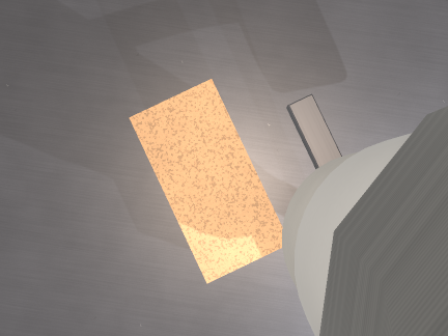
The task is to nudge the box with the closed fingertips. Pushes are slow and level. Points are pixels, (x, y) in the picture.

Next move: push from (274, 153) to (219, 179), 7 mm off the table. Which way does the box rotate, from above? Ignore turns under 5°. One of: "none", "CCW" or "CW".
none
